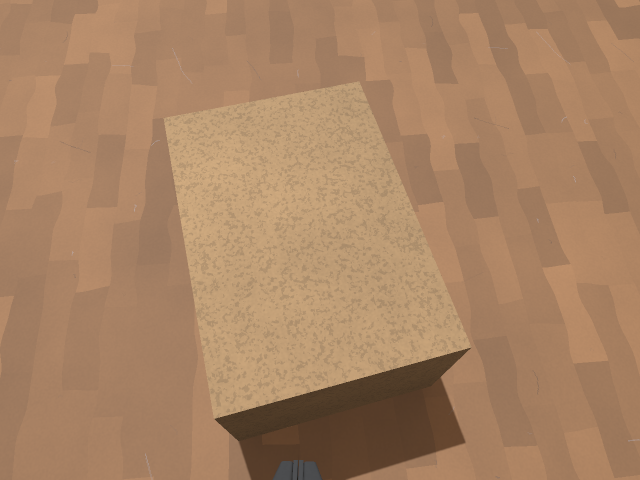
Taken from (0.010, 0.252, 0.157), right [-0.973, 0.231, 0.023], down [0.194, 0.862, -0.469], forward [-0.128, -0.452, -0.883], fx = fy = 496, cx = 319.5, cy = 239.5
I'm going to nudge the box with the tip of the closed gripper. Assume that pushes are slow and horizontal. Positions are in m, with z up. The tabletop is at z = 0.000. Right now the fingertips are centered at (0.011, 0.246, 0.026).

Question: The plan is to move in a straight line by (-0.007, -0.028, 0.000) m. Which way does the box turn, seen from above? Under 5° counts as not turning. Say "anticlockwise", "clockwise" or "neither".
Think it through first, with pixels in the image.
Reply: The push goes from (298, 473) to (300, 355).
In the image, it goes mostly up.
The center of mass is at (300, 255). Projected to the push's height, it's at (300, 249).
The push's line passes through the center of mass.
Pushing up, through the center of mass, slides it with almost no turn.
Answer: neither
